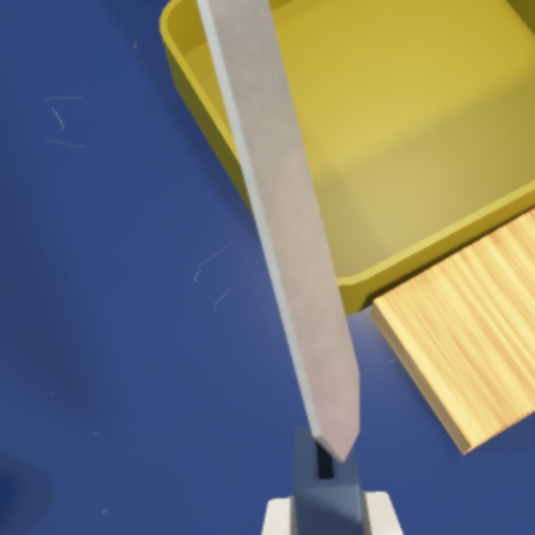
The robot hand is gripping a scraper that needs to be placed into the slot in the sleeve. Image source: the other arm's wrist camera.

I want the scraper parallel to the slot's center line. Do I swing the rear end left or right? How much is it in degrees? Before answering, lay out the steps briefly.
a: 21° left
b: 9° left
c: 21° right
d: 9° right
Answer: Leading end at (349, 447)
50 mm back along its center line: (271, 140)
If it were straight, that would be at (325, 130)
The difference has a component of 53.8 px left
At about 6.76 px/mm, that's 53.8 / 6.76 = 8.0 mm
Its rear end leans asin(8.0 / 50) = 9° that way, so its leading end points right
So: d
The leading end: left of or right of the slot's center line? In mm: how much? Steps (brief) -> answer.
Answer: Leading end at (349, 447), slot at (324, 452)
Gap along the axis ≈ 2.8 mm
Pushed straight in, it lands at (350, 463)
Its miss has a component of 25.7 px right
Scale that way ≈ 6.08 px/mm
Offset = 25.7 / 6.08 = 4.2 mm
So: Right, 4.2 mm
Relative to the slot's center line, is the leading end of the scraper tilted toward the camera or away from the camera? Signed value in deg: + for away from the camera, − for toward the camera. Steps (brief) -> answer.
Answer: If it were straight, the scraper would be seen about 71° from end-on
It's seen about 65° from end-on
Its rear end leans 71 - 65 = 6° toward the camera, so its leading end points away from the camera
So: 6
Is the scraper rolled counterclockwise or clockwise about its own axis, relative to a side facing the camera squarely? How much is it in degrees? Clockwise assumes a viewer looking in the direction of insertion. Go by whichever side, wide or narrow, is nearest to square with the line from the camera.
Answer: Clockwise, 21°
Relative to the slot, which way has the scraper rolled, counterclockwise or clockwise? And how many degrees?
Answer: Clockwise, 19°
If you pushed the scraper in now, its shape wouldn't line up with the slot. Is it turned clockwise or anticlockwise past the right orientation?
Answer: It's turned clockwise past it.
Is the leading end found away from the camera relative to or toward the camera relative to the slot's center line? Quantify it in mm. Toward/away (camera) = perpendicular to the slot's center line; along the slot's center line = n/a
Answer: Toward, 6.5 mm
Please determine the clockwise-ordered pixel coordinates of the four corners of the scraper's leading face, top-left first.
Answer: (354, 433), (358, 433), (343, 462), (339, 462)
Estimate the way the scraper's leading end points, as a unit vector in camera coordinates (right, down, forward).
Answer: [0.25, 0.93, 0.25]
